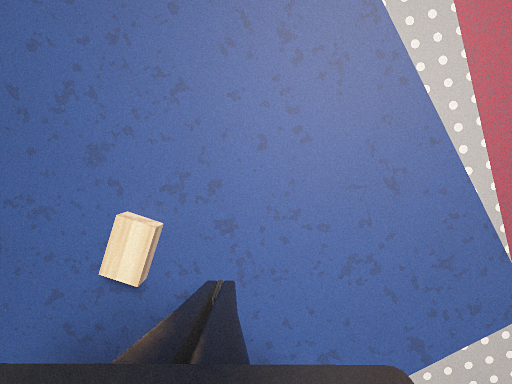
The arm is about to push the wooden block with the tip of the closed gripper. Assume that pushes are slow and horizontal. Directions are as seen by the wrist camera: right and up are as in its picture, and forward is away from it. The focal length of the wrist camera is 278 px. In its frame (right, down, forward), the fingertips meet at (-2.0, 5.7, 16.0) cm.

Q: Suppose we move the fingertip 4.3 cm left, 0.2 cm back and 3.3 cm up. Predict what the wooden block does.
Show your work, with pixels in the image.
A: The push goes from (220, 291) to (145, 234).
In the image, it goes mostly left.
The center of mass is at (132, 248).
The push's line passes above the center of mass.
Pushing left, above the center of mass, turns it counterclockwise.
Answer: It slides, and turns counterclockwise by about 30° (seen from above).
